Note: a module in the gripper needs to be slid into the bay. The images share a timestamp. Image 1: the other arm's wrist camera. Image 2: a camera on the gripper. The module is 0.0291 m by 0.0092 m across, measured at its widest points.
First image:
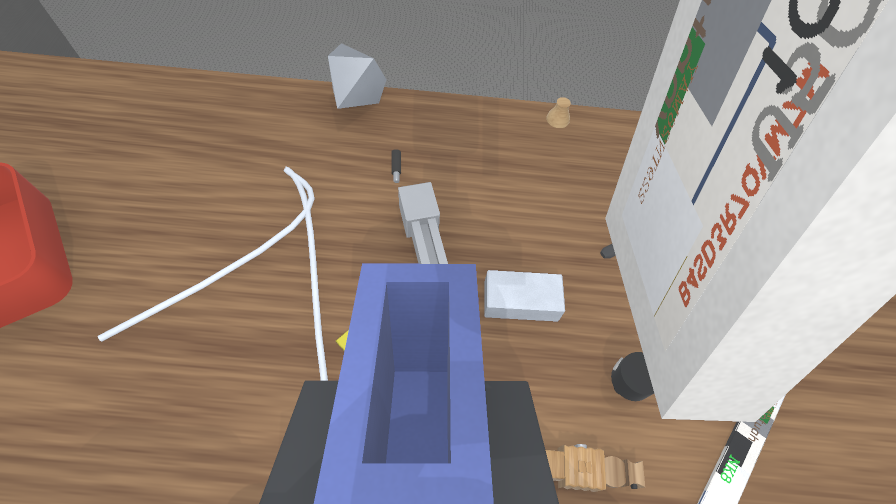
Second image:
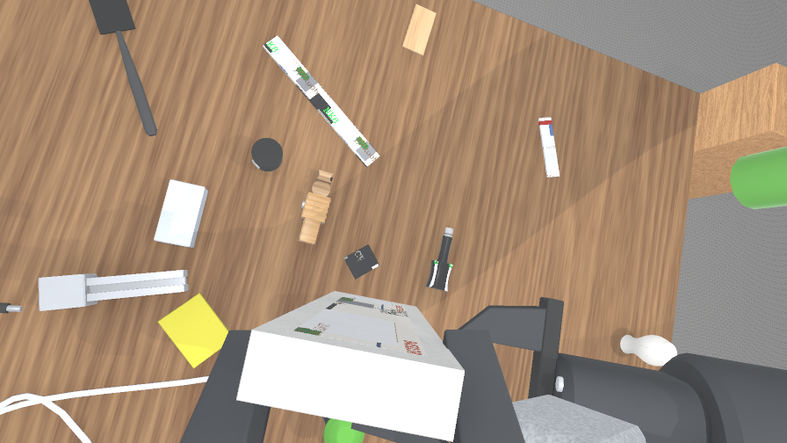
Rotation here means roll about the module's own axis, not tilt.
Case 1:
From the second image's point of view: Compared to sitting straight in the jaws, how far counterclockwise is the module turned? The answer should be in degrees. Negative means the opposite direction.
-10.7
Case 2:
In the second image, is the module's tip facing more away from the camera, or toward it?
away
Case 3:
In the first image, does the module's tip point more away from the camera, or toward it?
away
